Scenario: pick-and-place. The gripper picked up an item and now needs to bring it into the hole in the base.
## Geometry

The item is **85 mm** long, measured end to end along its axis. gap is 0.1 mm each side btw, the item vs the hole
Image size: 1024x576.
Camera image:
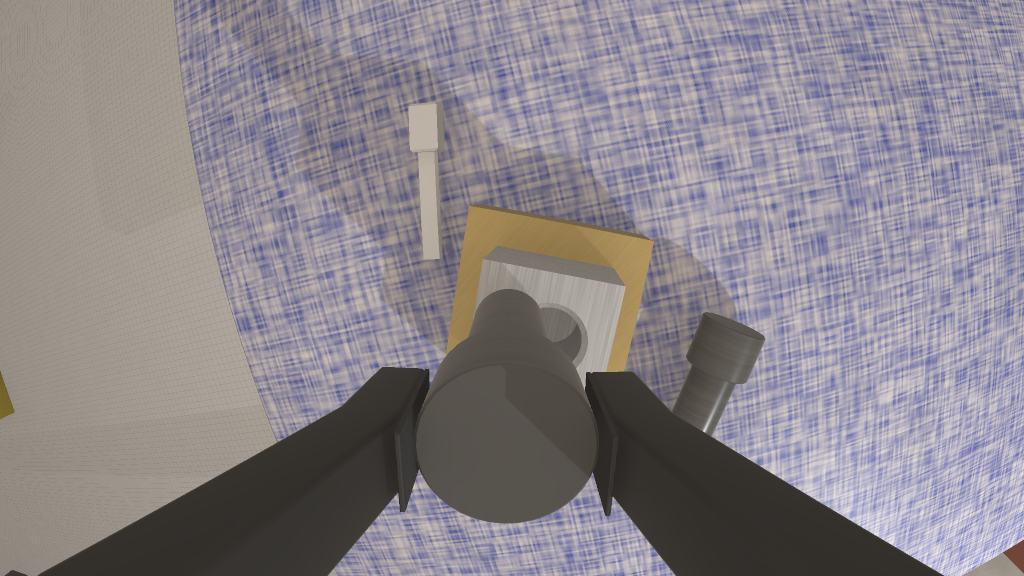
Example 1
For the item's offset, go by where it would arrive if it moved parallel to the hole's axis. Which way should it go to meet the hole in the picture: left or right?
Right

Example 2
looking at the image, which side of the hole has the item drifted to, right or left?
left

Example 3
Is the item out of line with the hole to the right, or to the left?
left

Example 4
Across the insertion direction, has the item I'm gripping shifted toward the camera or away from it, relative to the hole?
It has shifted toward the camera.

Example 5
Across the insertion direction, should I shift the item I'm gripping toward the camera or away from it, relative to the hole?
I should shift it away from the camera.

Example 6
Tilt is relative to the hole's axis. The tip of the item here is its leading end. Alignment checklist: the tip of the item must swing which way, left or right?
right

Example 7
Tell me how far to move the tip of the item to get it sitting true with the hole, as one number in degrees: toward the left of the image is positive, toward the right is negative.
-5°

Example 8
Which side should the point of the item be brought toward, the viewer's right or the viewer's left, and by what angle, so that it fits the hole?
The viewer's right, 5°

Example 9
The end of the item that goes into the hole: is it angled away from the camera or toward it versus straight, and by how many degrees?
Away from the camera, 2°

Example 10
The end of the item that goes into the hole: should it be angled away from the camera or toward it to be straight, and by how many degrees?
Toward the camera, 2°
